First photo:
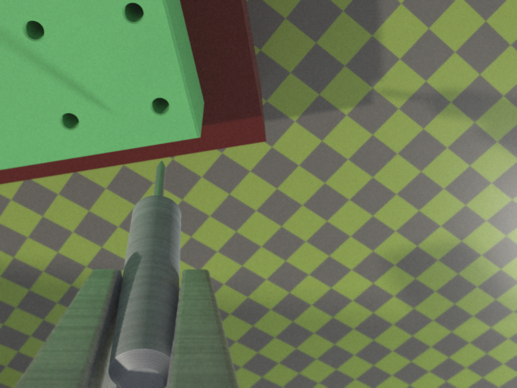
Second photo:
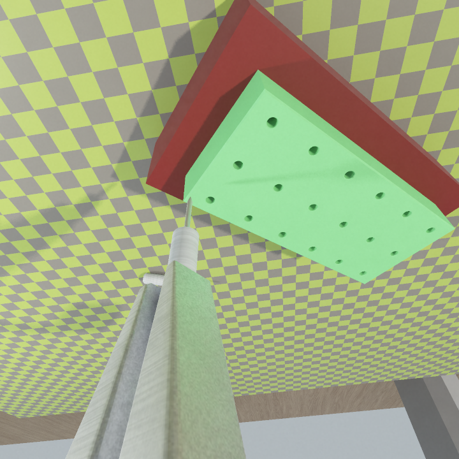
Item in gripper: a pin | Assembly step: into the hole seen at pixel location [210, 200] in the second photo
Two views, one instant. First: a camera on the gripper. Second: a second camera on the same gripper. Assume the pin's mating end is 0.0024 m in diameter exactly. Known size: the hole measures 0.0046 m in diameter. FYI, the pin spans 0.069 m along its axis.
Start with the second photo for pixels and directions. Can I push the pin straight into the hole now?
Not yet. Tilt the pin's rear end 2° to the right and 3° toward the viewer, pivoting on its leading end. Move the pin 9.6 mm to the right and 7.7 mm away from the viewer. Then slide it straight in.
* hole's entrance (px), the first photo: (160, 106)
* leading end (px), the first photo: (161, 161)
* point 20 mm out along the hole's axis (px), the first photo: (150, 143)
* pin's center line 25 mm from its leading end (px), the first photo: (156, 217)
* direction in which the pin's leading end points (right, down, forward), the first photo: [-0.10, -0.55, 0.83]
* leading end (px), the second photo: (190, 196)
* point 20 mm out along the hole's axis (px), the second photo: (210, 228)
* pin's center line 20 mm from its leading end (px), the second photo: (186, 228)
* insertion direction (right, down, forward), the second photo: [-0.05, -0.71, 0.70]
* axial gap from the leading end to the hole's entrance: 7.1 mm
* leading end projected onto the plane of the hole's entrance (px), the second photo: (191, 187)
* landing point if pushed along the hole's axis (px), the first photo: (164, 147)
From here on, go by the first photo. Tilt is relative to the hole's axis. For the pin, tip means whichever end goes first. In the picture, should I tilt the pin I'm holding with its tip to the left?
No
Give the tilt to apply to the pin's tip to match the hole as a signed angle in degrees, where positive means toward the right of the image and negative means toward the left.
+3°
